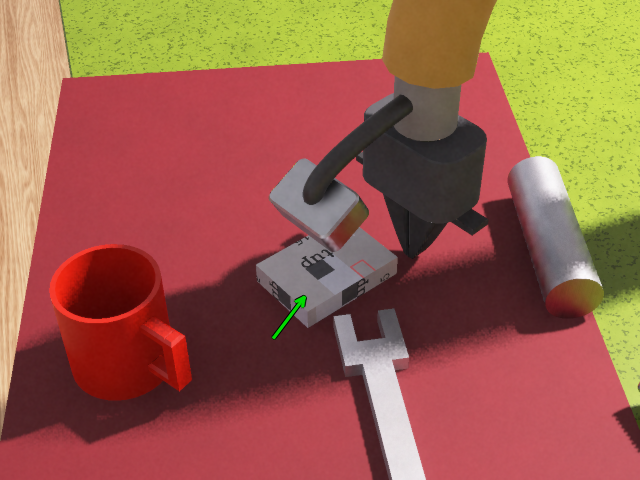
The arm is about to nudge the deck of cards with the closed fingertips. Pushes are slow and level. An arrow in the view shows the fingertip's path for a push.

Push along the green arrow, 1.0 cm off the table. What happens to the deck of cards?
It slides along with almost no turn.

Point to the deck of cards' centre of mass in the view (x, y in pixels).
(326, 269)
